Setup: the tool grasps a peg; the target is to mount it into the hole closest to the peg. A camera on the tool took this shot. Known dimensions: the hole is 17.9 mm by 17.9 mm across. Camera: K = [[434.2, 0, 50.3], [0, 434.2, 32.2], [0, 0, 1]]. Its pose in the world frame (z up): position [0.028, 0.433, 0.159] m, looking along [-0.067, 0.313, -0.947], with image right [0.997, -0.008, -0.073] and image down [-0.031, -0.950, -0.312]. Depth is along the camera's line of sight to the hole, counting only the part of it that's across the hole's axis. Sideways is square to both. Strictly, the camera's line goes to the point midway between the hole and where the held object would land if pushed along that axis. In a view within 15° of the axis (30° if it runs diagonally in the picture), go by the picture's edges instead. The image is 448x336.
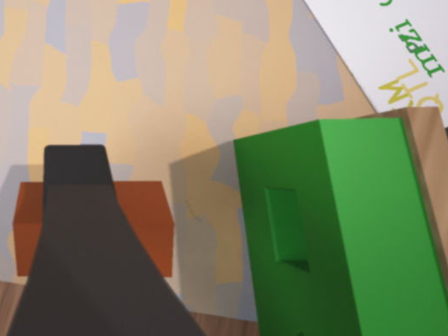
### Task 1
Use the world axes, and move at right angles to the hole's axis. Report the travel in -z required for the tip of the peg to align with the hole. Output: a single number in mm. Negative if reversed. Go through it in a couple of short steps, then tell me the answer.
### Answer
Move down in the image ≈ 0.2 mm, along [0.00, -0.99, 0.10]
Move away from the camera ≈ -2.0 mm, along [0.00, -0.10, -0.99]
z: 0.2 × 0.1 + -2.0 × -0.99 = 2.0 mm
=> -2.0
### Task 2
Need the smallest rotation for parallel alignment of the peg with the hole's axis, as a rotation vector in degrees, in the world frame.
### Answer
[0, 0, 0]
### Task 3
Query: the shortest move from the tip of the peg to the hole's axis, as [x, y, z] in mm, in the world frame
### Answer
[0.0, 0.0, 2.0]
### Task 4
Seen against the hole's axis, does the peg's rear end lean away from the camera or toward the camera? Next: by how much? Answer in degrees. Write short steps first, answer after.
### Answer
If it were straight, the peg would be seen about 81° from end-on
It's seen about 81° from end-on
Its rear end leans 81 - 81 = 0°
=> 0°
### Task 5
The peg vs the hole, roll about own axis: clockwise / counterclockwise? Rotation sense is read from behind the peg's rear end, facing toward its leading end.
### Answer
Clockwise
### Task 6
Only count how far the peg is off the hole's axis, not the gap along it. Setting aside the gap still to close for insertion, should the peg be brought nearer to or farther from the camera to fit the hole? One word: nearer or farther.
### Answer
nearer
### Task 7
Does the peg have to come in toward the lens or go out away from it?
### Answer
in
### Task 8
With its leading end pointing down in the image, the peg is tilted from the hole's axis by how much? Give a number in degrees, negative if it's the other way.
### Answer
0
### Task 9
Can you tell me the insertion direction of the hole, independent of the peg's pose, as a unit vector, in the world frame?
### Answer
[1.00, 0.00, 0.00]
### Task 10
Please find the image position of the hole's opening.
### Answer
(285, 227)
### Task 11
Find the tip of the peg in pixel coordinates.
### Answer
(166, 226)
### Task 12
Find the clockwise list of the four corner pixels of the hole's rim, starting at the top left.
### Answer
(265, 189), (294, 191), (309, 274), (276, 260)
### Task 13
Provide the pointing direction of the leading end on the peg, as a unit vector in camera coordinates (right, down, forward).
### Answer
[1.00, -0.03, -0.07]
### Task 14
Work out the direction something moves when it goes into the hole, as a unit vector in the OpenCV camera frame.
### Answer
[1.00, -0.03, -0.07]
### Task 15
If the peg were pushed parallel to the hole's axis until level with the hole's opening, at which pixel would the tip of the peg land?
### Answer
(281, 226)
